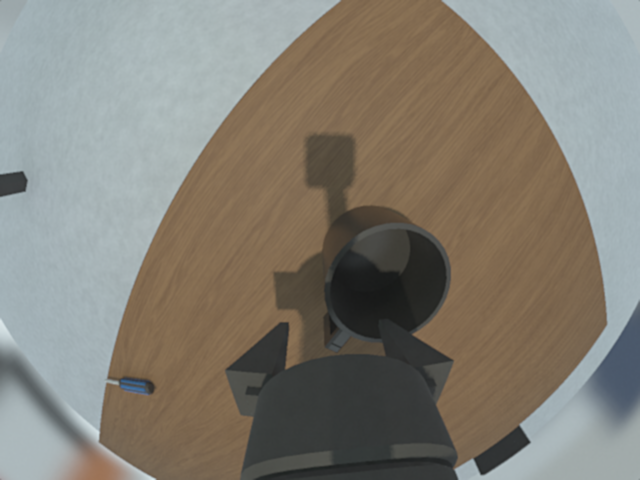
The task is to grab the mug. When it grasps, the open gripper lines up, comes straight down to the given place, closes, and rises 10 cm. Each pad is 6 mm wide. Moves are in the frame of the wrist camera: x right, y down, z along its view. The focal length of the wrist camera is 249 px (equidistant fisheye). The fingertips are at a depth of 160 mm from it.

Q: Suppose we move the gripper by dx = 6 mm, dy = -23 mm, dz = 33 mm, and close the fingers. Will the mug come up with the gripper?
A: Yes.

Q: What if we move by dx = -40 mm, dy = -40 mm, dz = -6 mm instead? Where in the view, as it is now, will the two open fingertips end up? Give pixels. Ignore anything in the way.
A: (226, 266) and (319, 266)

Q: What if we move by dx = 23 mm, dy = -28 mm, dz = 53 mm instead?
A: (322, 274) and (390, 272)
